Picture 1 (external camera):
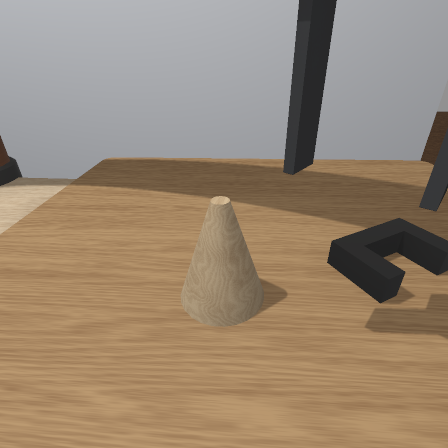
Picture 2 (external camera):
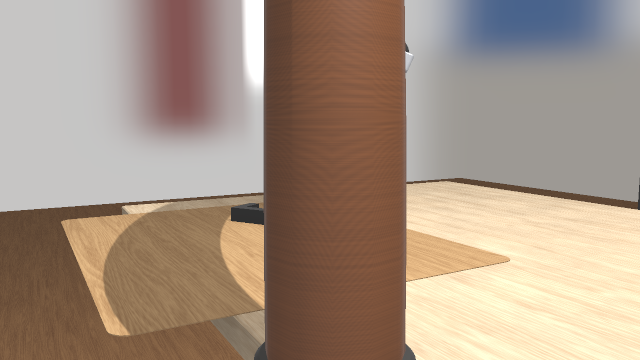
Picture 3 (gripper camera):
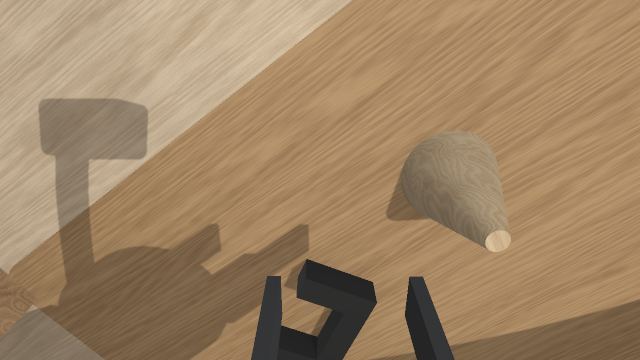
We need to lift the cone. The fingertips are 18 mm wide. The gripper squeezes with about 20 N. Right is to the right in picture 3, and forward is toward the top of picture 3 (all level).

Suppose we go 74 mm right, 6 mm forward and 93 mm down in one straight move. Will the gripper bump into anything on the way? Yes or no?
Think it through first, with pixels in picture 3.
Path of the gripper's tip: [344, 295] to [460, 181]
Height above the table: 96 mm to 3 mm
After 49 mm, a finger hits the cone at [467, 226].
Answer: Yes
